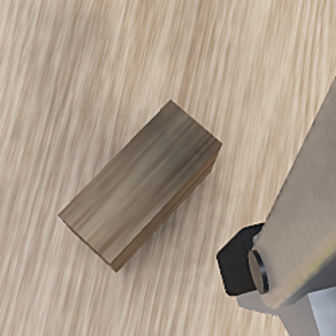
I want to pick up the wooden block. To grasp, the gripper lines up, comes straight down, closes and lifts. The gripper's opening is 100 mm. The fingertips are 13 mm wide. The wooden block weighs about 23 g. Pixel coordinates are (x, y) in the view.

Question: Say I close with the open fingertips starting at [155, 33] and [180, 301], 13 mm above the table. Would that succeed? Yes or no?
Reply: Yes
